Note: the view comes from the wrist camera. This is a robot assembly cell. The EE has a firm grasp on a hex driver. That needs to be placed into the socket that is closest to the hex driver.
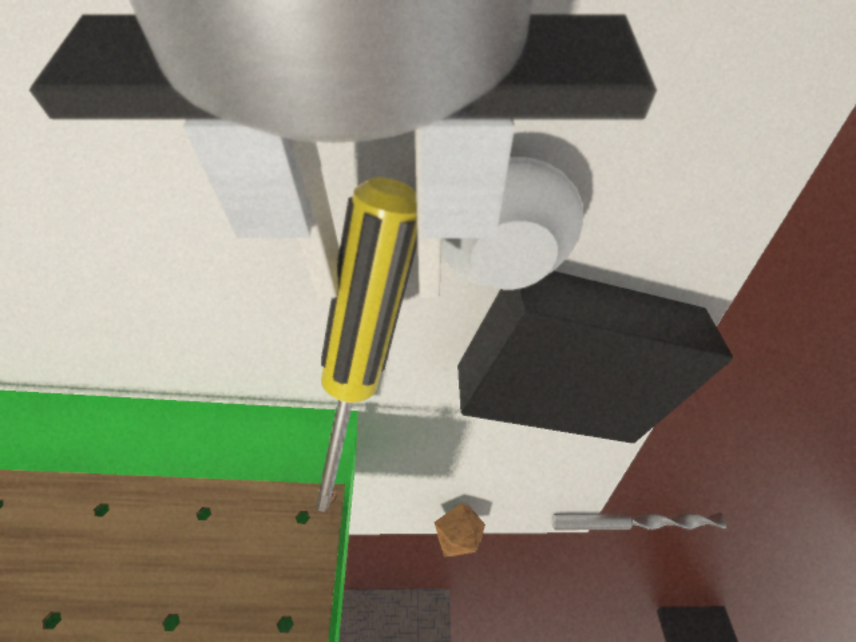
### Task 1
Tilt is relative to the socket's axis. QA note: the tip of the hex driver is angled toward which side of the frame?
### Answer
Left
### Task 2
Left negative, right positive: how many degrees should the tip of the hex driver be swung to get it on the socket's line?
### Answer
10°
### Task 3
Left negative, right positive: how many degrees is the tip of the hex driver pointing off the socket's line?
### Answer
-10°
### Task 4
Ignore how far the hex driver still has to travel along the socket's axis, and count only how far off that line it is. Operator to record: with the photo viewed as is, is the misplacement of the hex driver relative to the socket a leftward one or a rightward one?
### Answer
Rightward
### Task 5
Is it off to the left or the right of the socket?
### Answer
right
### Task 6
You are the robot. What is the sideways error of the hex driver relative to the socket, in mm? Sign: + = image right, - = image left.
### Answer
+8 mm
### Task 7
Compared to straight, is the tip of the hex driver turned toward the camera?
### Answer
Yes
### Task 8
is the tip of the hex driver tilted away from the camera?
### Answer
no
